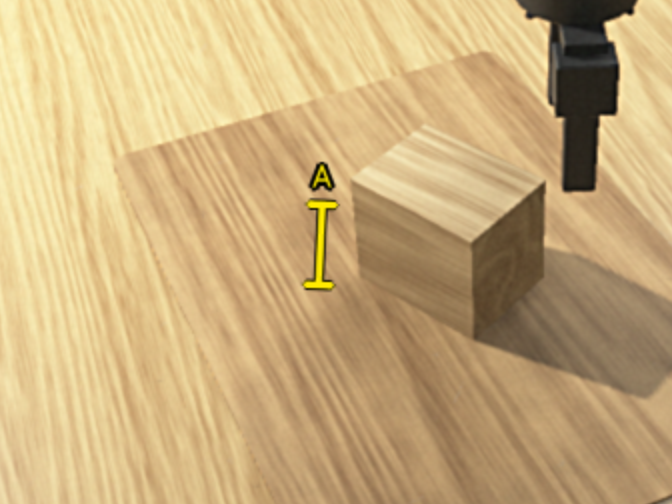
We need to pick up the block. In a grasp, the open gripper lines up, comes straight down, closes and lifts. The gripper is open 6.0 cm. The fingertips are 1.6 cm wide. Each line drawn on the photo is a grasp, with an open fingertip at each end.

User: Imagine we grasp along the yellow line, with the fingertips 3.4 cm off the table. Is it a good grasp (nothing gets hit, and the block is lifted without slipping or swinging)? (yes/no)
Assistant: no
